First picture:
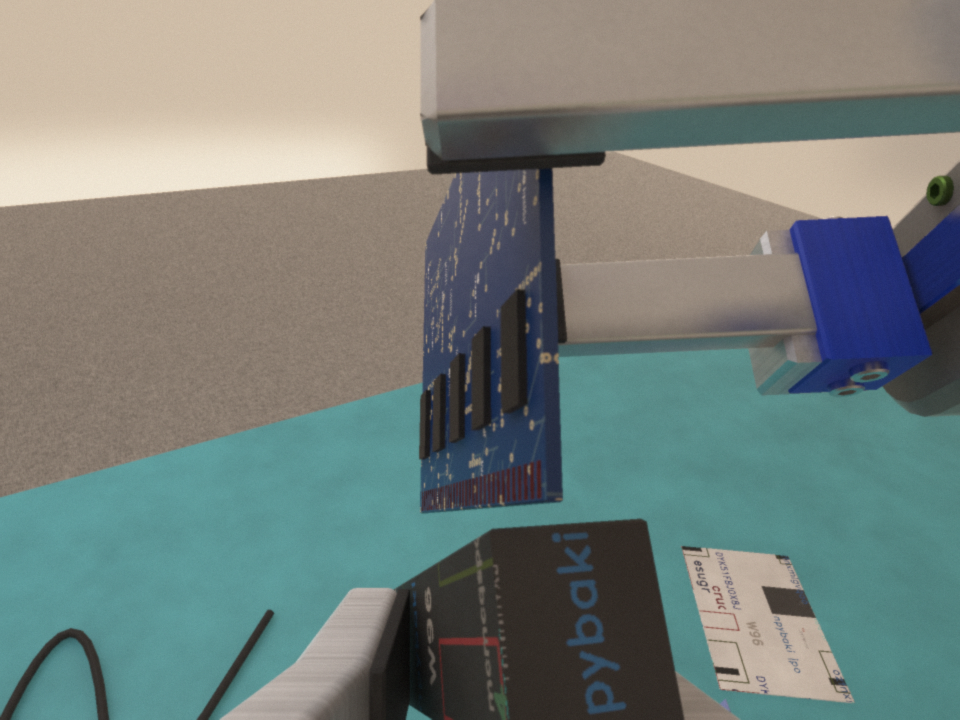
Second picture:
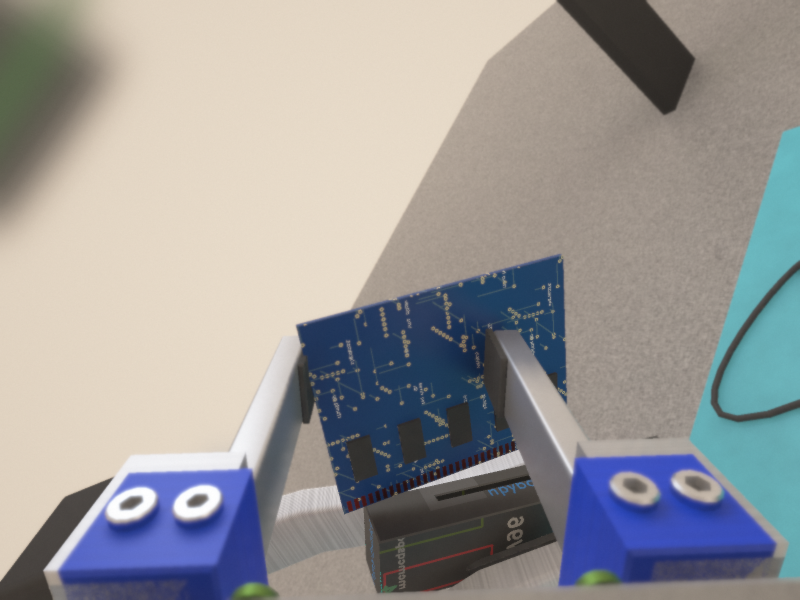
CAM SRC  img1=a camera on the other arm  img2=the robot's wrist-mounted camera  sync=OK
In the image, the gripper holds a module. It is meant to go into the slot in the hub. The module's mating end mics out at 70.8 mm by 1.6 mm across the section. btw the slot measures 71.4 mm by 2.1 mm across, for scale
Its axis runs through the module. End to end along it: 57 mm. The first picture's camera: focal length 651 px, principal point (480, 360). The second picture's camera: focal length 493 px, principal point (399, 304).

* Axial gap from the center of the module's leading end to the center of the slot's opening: 0.7 cm
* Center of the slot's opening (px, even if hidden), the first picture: (444, 574)
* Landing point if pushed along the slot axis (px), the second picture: (461, 488)
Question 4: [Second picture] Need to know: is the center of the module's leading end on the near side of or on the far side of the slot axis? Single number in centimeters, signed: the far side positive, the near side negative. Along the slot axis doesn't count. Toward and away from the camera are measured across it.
-1.3
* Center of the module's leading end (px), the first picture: (466, 509)
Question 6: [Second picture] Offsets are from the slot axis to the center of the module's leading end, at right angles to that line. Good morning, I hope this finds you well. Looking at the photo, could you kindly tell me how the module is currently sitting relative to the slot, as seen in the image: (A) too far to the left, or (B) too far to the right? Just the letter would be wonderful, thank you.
A
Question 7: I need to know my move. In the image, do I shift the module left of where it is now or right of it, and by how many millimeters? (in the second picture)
Right of it, 24 mm
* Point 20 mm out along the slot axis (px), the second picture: (549, 414)
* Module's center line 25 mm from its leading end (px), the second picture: (452, 396)
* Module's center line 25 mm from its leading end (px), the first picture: (466, 341)
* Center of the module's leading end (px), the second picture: (461, 469)
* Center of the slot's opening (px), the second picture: (545, 472)
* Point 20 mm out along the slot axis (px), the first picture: (436, 464)
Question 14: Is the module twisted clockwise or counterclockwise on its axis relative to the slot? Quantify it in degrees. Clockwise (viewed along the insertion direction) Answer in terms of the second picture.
1° counterclockwise
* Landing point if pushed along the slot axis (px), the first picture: (470, 557)
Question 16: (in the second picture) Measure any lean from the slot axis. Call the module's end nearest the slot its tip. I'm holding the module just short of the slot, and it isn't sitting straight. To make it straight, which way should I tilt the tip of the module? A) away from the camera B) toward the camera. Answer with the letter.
B
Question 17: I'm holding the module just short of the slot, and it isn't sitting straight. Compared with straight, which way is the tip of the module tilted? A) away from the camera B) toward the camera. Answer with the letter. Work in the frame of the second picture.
A
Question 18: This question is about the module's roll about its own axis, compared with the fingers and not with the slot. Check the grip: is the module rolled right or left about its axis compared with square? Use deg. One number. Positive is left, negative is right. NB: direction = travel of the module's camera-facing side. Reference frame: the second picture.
-17
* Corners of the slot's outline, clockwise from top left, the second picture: (438, 494), (635, 449), (640, 453), (441, 499)
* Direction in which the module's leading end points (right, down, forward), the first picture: [0.00, 0.97, -0.24]
